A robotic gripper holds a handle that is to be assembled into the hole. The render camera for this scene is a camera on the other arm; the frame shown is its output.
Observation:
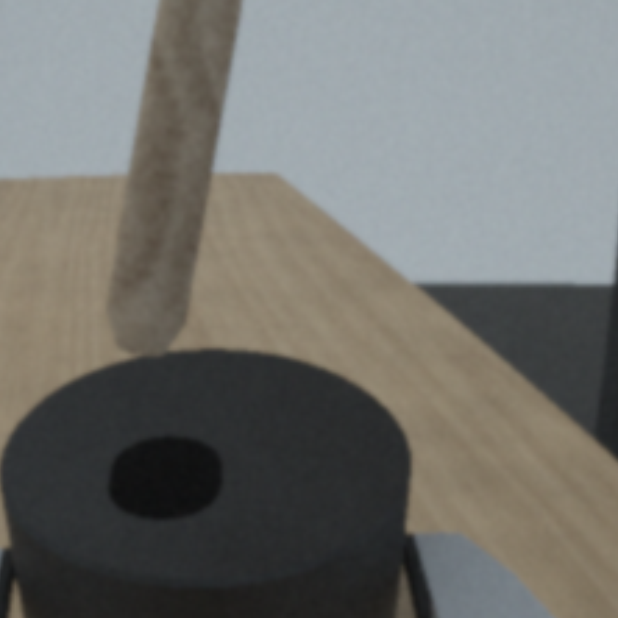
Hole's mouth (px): [165, 475]
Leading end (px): [141, 348]
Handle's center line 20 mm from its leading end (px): [170, 172]
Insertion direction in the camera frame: [0.02, 0.82, 0.58]
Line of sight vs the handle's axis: 79°
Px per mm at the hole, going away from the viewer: 4.7
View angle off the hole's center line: 55°
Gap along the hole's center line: 19 mm
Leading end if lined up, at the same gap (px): [157, 337]
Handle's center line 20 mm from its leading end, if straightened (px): [130, 181]
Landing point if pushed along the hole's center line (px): [150, 488]
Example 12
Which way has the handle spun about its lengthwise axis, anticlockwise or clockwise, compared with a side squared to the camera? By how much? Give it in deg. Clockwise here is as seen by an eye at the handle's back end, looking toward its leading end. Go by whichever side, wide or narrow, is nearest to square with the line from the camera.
2° clockwise
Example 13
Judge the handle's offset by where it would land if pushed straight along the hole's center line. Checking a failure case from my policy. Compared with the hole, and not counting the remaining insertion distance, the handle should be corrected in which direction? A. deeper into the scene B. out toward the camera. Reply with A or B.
A
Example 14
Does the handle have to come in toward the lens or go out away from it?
out
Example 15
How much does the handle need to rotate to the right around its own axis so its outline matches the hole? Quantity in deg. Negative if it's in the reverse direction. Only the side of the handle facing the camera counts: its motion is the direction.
0
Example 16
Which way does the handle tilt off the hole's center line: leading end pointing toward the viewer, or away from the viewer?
Toward
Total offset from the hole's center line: 3 mm
